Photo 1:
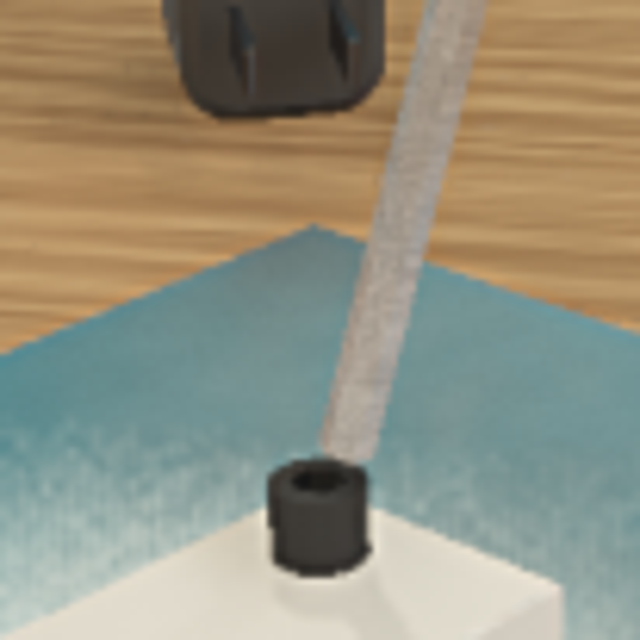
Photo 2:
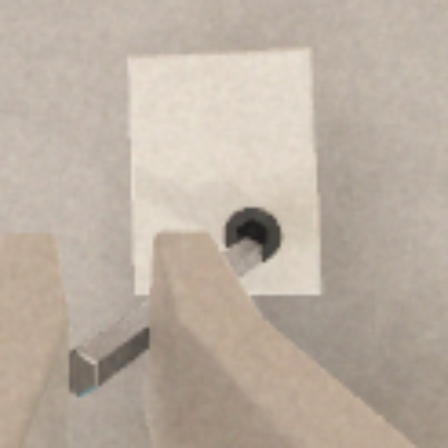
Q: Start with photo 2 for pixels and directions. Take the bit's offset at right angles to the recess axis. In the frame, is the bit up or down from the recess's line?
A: It's down from the line in the frame.

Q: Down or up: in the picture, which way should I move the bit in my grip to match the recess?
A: up

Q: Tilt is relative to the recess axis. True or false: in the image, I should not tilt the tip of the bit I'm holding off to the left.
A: False

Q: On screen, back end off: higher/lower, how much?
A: Lower, 8°

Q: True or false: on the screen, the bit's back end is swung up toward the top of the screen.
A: False
